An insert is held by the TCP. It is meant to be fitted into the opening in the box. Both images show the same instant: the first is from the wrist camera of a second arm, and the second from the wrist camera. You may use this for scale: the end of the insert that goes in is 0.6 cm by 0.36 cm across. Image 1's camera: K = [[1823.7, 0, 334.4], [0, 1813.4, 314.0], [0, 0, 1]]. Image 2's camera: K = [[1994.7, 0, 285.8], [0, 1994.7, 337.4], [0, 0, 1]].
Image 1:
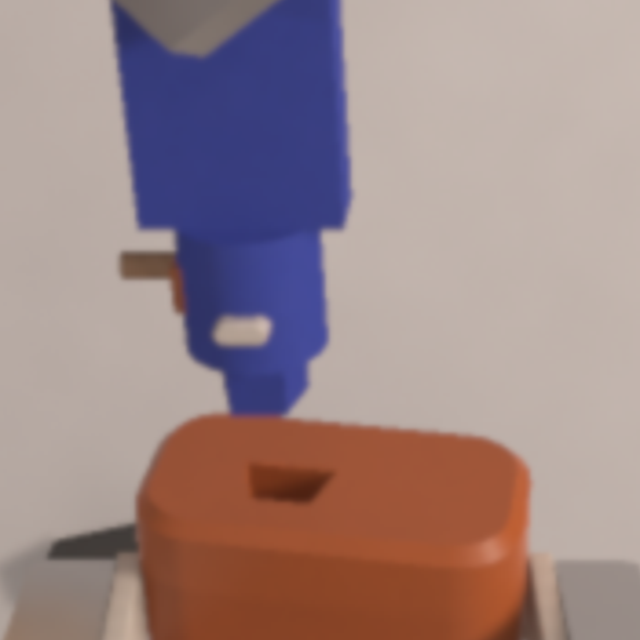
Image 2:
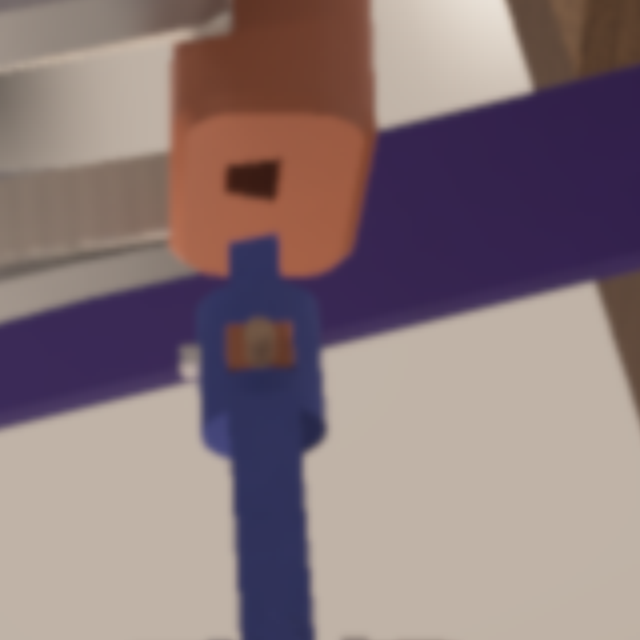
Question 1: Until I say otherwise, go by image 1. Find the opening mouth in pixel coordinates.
[285, 483]

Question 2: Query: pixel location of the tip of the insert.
[262, 402]

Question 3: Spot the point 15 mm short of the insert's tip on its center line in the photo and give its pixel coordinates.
[244, 202]

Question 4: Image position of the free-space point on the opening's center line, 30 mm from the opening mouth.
[269, 89]

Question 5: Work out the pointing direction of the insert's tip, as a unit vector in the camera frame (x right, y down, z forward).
[0.06, 0.87, 0.49]

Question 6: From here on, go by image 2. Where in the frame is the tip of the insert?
[253, 253]

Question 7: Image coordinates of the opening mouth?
[252, 180]

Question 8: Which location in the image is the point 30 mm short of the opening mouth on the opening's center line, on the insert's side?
[256, 571]

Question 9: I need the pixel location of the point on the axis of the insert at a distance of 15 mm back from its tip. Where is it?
[265, 445]

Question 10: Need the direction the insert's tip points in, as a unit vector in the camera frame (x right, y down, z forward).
[-0.06, -0.89, 0.46]

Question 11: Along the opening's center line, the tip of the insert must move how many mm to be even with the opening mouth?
6.7 mm

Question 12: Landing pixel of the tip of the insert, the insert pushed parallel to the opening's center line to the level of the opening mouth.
[252, 171]

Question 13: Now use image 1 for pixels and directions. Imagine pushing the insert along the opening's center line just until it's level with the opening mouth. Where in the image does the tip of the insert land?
[266, 481]

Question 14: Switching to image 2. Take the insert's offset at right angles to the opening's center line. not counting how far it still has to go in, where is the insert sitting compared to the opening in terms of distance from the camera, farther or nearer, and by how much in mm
nearer, 1.3 mm

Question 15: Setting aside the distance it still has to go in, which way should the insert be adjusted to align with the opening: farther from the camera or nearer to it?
Farther

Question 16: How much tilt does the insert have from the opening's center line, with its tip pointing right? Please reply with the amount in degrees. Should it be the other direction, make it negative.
-2

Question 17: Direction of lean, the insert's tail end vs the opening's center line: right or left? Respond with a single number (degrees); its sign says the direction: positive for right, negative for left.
2

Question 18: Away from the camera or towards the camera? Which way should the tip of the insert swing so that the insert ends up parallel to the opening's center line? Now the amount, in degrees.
2 deg towards

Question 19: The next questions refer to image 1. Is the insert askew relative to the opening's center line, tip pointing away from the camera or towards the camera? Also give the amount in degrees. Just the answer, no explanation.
3 deg towards

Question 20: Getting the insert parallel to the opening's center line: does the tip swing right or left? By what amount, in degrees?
2 deg left
